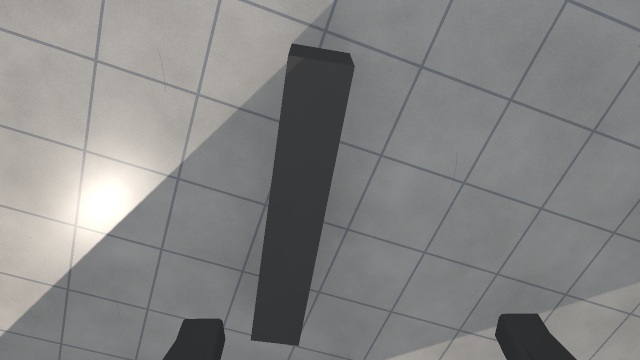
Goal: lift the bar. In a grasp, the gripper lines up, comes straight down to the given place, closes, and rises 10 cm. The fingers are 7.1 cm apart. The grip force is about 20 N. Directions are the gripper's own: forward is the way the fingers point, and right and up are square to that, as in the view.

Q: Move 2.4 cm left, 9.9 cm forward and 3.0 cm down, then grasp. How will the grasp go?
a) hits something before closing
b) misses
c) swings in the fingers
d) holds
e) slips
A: b

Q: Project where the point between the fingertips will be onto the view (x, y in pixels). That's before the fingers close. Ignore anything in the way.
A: (293, 223)
